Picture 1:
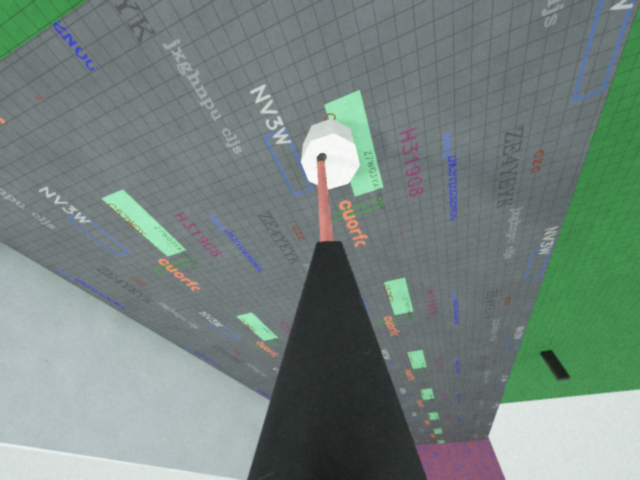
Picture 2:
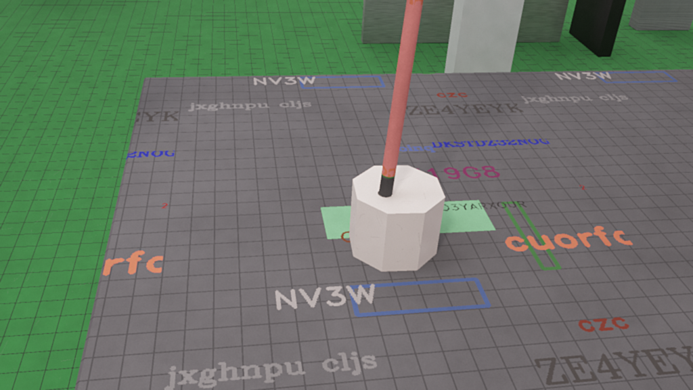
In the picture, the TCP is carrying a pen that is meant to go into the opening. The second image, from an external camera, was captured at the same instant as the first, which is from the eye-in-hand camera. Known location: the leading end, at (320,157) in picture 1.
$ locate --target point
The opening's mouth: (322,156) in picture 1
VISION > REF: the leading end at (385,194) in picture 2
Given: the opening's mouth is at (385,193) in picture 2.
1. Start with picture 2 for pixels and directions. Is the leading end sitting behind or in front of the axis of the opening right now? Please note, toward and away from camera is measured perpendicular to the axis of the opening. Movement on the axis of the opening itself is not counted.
in front
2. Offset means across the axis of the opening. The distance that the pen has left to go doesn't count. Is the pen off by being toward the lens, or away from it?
Toward the lens, 2.0 mm.
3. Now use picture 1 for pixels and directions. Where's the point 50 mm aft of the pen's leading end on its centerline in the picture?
(322,187)
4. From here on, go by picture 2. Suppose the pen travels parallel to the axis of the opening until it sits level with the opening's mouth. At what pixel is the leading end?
(385,195)
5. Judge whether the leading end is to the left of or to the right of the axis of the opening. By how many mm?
right, 0.2 mm
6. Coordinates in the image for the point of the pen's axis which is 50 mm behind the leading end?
(397,116)
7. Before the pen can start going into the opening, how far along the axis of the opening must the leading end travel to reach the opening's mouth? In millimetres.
0.3 mm
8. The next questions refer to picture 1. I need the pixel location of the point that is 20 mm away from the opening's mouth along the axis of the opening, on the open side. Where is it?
(322,166)
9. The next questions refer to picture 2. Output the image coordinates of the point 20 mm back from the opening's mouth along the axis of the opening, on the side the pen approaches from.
(387,163)
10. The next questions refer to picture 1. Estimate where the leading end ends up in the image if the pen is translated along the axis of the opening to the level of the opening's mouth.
(320,157)
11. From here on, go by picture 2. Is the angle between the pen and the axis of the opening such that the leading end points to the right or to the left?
left
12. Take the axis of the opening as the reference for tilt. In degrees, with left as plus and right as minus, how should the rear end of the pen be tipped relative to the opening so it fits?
+3°
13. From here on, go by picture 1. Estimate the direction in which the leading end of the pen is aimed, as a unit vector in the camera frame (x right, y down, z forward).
[-0.04, -0.71, 0.71]
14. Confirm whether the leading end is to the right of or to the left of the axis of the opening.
left
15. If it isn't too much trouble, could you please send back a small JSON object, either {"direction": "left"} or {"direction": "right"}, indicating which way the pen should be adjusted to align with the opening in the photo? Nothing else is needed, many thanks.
{"direction": "right"}
